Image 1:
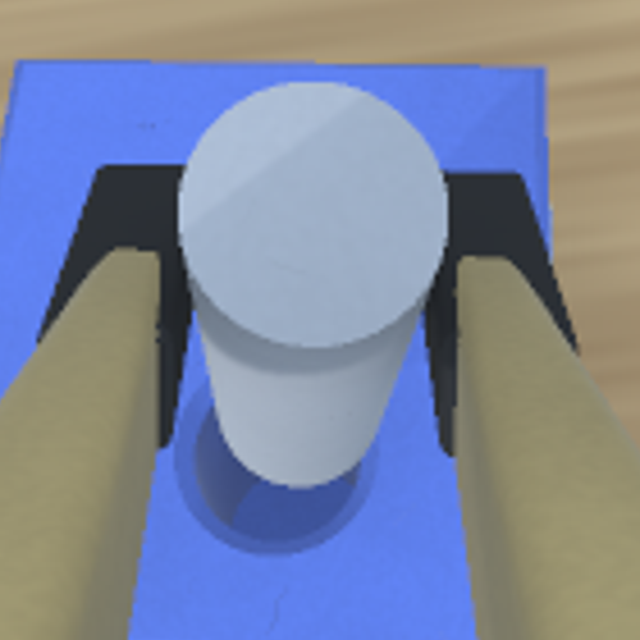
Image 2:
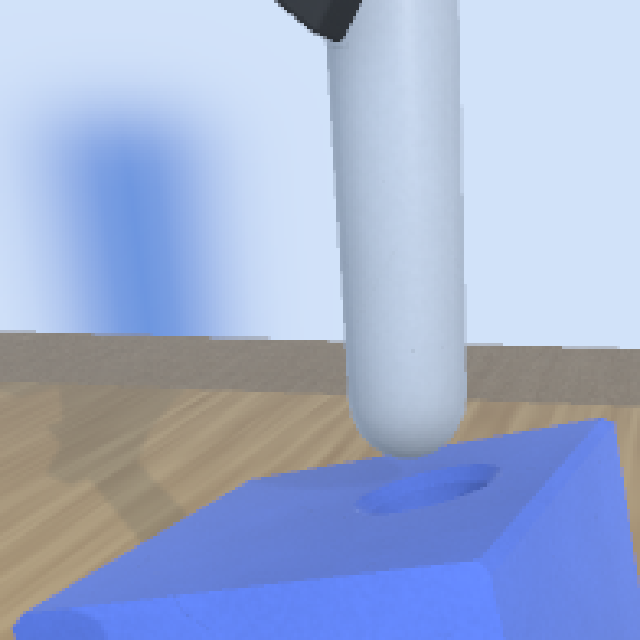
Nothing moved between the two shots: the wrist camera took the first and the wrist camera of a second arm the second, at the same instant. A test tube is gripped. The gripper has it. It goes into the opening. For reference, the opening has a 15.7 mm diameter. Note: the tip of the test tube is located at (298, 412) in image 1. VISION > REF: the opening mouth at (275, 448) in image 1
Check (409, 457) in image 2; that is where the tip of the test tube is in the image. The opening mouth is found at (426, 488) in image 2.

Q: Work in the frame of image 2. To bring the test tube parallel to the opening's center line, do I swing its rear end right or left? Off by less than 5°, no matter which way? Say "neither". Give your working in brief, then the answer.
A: Tip at (409, 457)
30 mm back along its center line: (398, 187)
If it were straight, that would be at (347, 196)
The difference has a component of 52.3 px right
At about 8.86 px/mm, that's 52.3 / 8.86 = 5.9 mm
Its rear end leans asin(5.9 / 30) = 11° that way, so its tip points left
So: Left
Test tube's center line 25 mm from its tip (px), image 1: (302, 360)
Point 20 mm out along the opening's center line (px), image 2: (387, 320)
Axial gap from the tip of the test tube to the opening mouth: 3.7 mm
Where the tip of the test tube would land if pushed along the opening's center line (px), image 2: (416, 485)
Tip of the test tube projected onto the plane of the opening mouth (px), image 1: (301, 425)
